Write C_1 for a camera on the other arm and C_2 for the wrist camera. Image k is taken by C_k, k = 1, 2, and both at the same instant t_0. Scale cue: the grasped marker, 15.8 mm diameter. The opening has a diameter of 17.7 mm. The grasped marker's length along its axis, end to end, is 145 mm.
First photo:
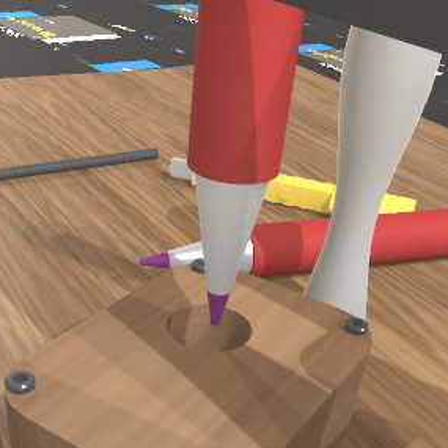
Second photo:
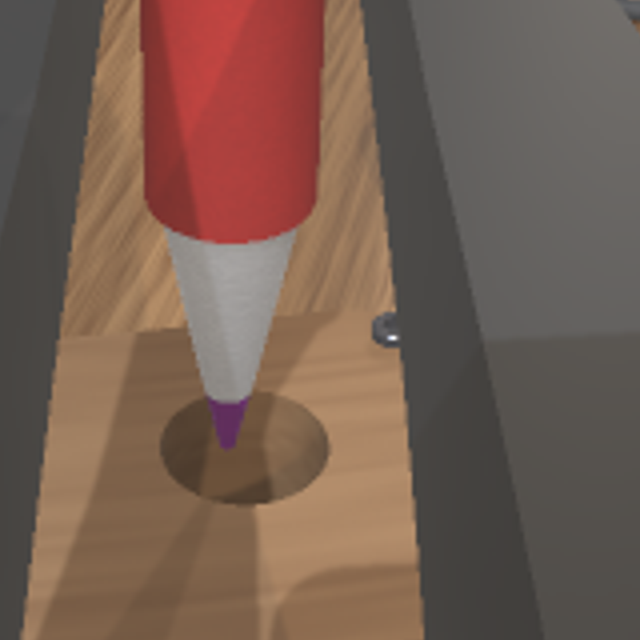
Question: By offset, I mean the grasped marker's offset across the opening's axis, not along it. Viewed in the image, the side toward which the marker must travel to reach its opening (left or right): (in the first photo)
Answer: Left
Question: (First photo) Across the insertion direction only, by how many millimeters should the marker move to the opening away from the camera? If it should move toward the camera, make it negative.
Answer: +3.3 mm
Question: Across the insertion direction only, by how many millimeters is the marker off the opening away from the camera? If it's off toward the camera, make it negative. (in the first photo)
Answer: -3.3 mm
